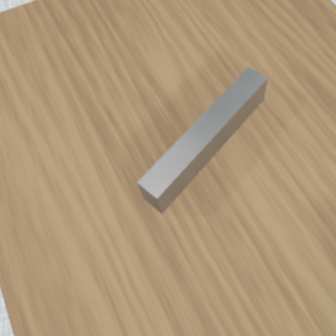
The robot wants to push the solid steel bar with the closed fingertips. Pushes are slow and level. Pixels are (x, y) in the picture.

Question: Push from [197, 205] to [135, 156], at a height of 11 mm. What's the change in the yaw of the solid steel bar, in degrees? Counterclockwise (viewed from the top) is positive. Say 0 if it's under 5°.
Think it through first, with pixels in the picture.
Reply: In the picture, it goes mostly left.
The center of mass is at [207, 136].
The push's line passes below the center of mass.
Pushing left, below the center of mass, turns it clockwise.
Answer: -37
